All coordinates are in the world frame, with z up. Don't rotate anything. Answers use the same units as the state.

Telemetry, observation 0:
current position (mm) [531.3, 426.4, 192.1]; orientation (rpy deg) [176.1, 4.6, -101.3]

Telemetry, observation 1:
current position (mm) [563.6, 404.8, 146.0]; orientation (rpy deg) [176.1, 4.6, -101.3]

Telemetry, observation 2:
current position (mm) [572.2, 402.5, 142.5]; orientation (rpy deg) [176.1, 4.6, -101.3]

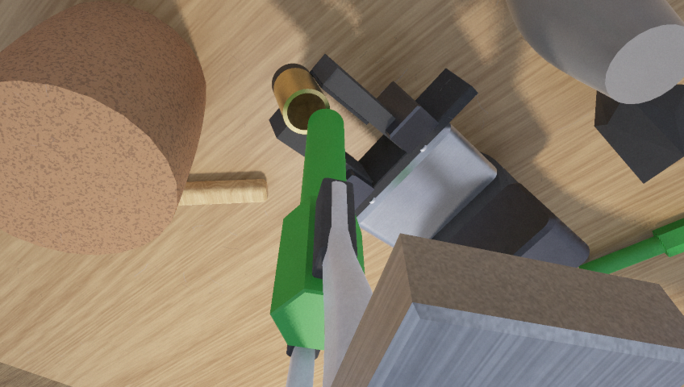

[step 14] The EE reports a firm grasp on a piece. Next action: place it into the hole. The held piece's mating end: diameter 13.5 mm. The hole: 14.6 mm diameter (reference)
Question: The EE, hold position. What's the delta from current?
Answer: [0.0, 0.0, 0.0]
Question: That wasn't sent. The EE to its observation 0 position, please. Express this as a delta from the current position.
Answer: [-40.9, 23.9, 49.6]
